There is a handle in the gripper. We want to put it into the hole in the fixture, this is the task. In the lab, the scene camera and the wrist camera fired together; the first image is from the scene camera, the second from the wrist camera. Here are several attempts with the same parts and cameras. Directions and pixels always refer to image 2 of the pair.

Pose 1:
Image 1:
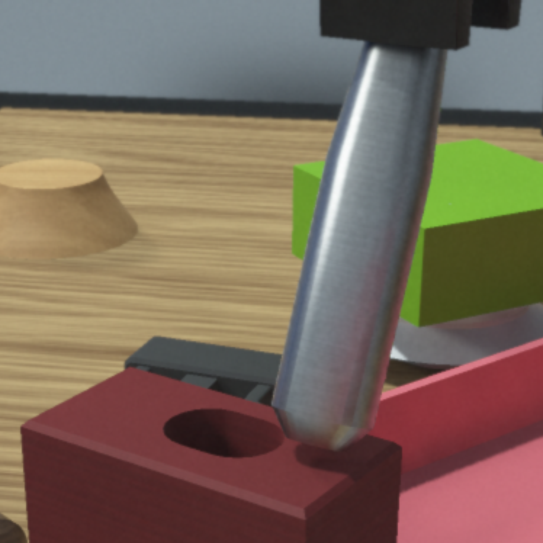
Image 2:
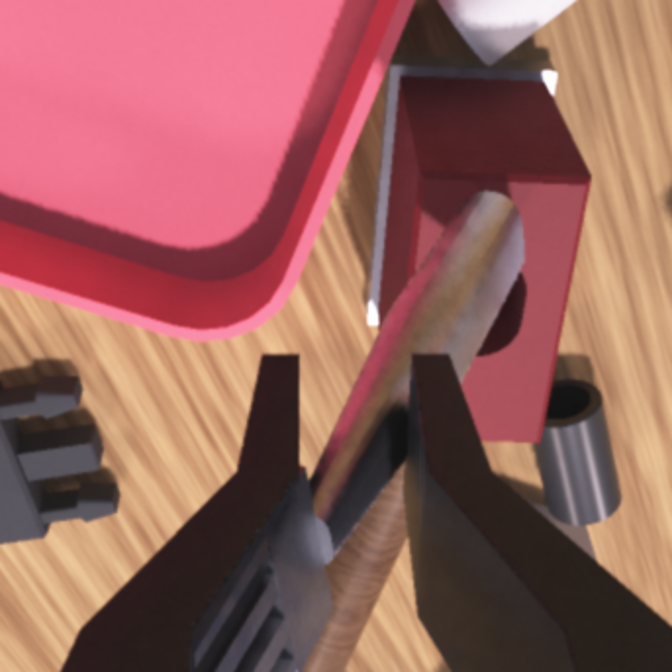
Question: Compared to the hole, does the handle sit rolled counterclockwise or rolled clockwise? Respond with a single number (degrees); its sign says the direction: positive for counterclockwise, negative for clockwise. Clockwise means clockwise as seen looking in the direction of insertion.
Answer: 13
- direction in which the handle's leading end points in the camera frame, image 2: [0.37, -0.51, 0.77]

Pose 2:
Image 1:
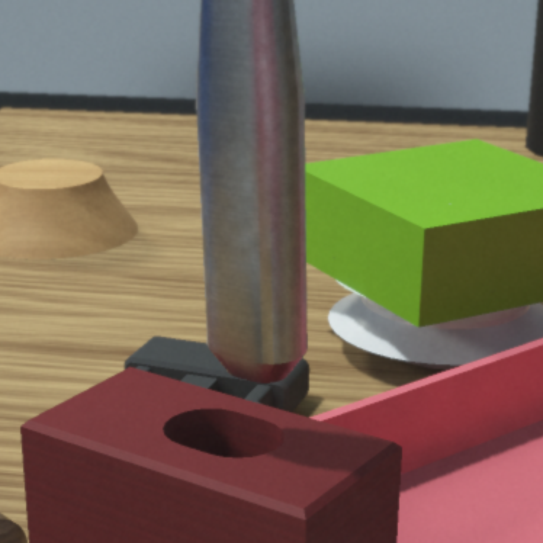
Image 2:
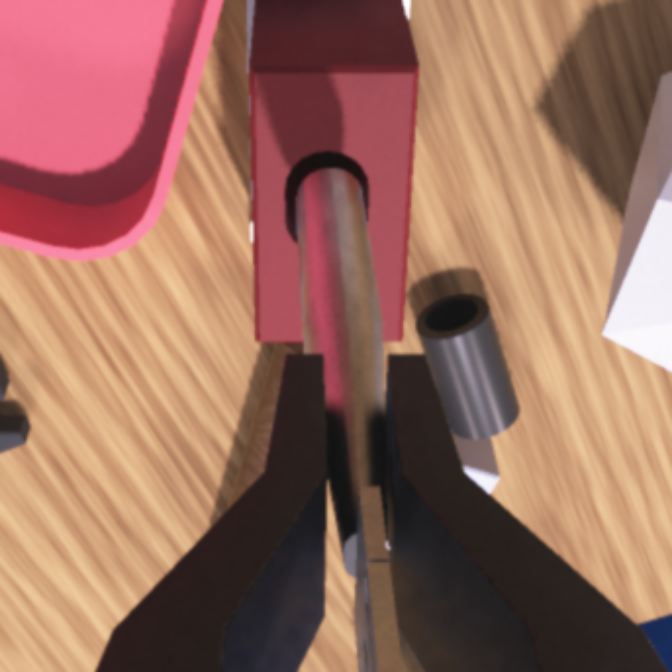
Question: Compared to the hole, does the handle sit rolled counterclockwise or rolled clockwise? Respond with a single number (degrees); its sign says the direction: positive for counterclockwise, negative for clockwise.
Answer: 0
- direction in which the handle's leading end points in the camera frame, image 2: [-0.03, -0.59, 0.81]
